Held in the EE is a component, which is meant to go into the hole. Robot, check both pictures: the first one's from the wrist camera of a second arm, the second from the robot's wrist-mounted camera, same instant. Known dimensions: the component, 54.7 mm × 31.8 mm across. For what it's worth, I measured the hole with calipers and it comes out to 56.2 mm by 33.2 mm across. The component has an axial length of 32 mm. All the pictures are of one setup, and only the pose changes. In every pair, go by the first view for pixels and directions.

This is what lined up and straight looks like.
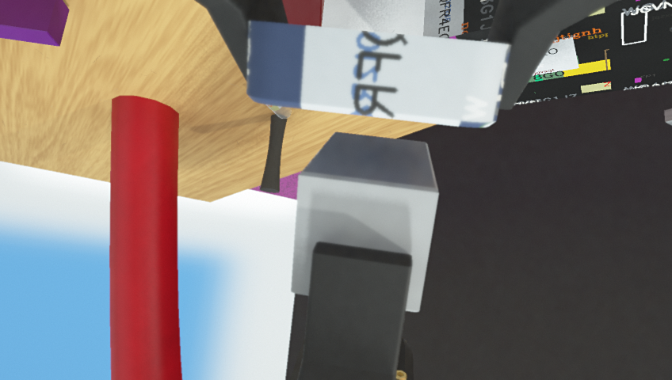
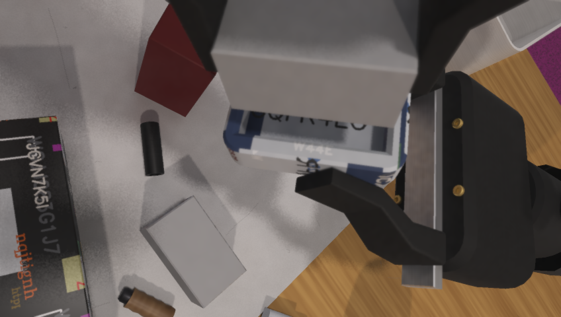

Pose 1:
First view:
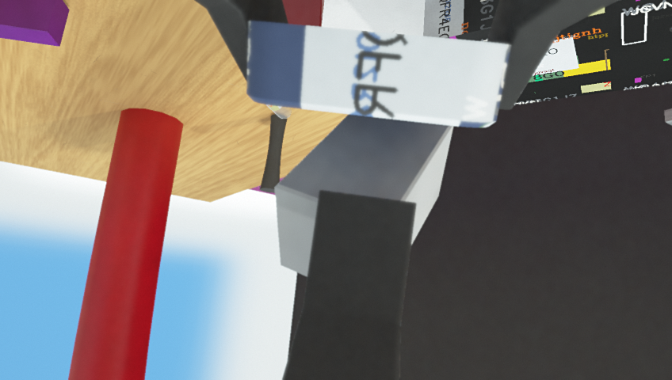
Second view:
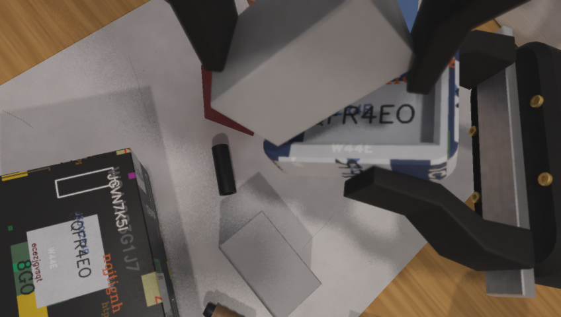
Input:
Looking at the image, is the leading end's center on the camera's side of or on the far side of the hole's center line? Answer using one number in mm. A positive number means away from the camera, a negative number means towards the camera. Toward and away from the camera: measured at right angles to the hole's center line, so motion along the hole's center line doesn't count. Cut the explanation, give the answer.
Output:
3.4
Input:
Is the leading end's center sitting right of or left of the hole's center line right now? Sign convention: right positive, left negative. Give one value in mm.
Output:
-0.7
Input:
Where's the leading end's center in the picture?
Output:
(373, 149)
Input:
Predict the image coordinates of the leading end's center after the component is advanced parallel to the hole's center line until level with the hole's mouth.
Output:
(379, 97)
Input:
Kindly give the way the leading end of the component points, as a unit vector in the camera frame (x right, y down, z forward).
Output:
[0.03, -0.77, -0.63]

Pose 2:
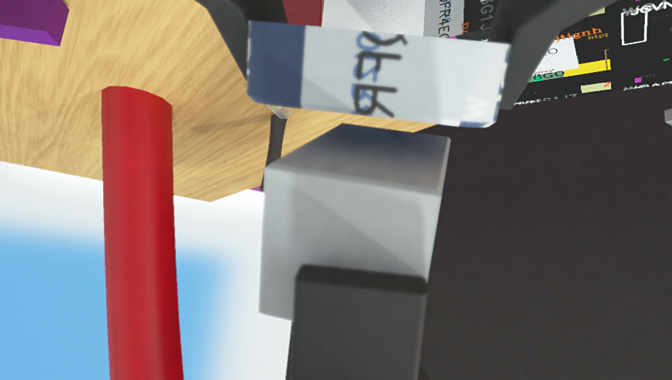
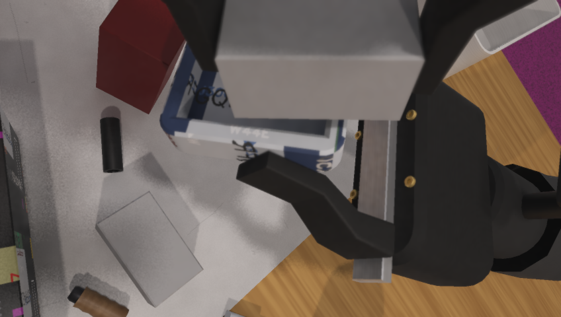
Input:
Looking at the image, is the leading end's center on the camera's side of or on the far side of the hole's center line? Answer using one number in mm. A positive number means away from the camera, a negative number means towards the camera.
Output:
-23.0
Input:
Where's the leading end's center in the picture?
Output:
(377, 147)
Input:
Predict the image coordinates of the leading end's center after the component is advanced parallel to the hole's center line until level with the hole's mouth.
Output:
(381, 110)
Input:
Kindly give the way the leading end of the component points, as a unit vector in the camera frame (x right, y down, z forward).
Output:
[0.09, -0.95, -0.30]

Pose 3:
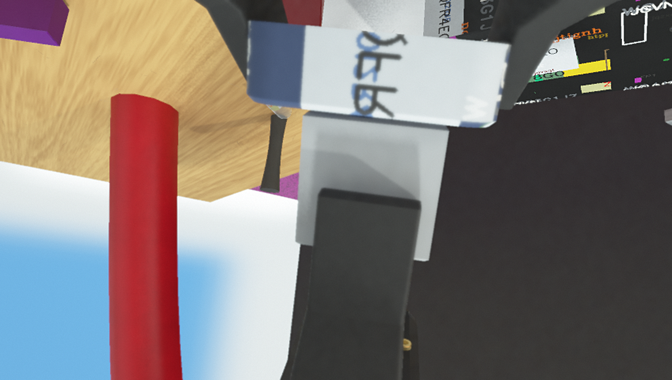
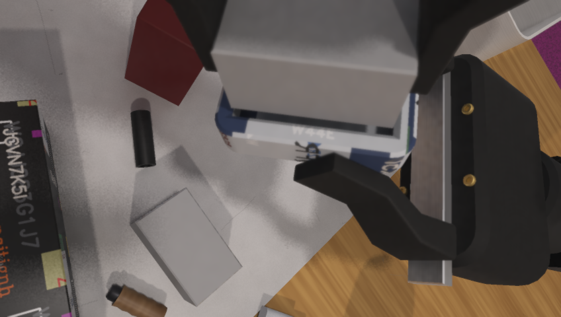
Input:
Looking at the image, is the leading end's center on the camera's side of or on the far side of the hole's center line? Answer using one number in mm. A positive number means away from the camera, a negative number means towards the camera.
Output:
0.3
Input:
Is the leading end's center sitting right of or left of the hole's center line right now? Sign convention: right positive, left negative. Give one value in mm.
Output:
0.0
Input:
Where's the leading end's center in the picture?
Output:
(381, 105)
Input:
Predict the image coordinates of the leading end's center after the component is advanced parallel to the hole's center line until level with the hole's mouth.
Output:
(381, 98)
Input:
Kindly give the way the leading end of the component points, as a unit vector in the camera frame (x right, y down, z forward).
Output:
[0.08, -0.95, -0.30]
